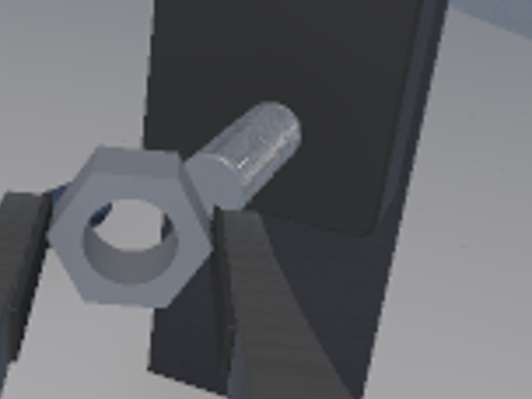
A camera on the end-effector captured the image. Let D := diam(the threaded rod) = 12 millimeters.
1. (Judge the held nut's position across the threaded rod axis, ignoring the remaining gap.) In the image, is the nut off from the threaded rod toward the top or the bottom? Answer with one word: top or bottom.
top

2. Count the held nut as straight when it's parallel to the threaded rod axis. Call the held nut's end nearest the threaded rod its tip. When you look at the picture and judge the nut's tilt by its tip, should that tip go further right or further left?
The tip should go further right.

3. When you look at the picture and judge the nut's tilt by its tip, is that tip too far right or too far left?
The tip is too far left.

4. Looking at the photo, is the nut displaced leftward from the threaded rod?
Yes

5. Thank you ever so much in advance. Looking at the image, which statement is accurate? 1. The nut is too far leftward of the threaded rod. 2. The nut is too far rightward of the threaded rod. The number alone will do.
1
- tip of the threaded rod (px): (209, 188)
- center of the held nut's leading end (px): (132, 211)
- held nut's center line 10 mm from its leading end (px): (130, 242)
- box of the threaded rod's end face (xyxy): [177, 155, 243, 221]
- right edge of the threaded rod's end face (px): (243, 193)
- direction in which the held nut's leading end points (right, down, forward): [-0.01, -0.41, 0.91]
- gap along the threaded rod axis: 21.0 mm
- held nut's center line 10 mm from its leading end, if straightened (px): (100, 237)
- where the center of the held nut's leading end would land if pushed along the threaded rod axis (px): (188, 166)
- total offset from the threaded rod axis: 5.1 mm
